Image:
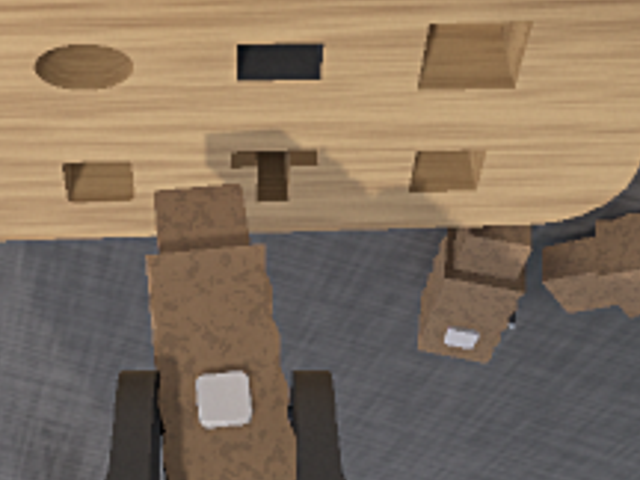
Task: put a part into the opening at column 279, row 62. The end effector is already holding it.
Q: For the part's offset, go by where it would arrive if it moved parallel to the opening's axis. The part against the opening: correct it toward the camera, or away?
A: toward the camera
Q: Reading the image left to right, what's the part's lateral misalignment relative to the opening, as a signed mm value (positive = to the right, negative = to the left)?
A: -9.3 mm
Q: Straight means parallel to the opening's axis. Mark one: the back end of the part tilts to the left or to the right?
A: right
